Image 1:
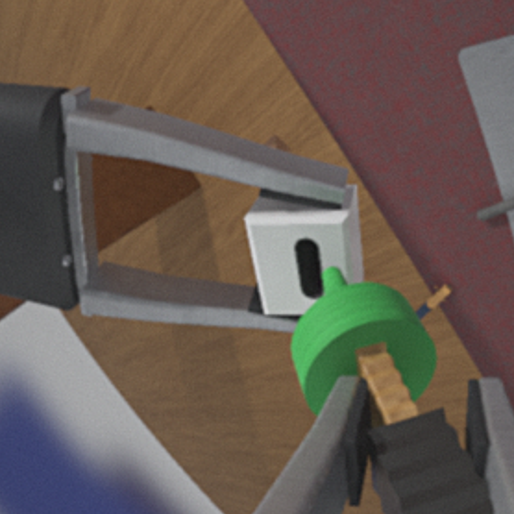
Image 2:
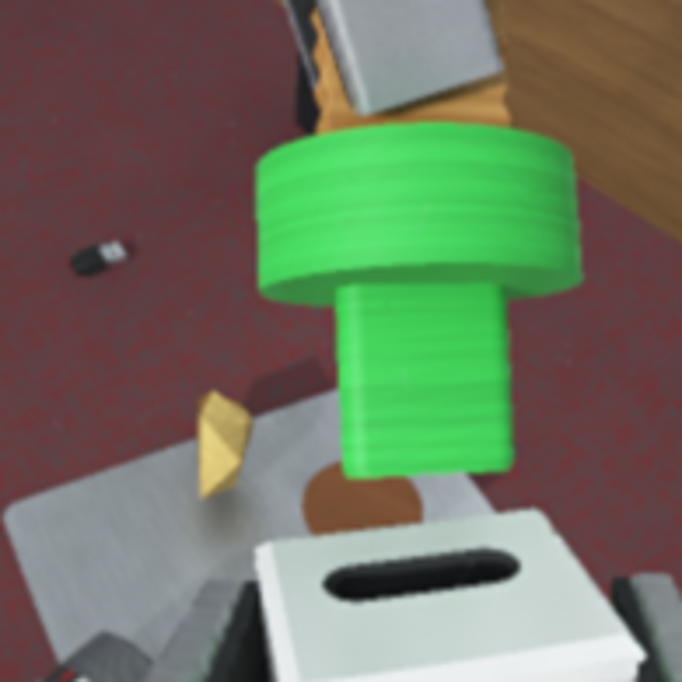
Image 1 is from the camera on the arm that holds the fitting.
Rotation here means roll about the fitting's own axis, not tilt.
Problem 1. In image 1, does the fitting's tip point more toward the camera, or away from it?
Away
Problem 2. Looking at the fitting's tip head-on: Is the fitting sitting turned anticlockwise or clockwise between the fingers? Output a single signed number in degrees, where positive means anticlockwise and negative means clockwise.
1
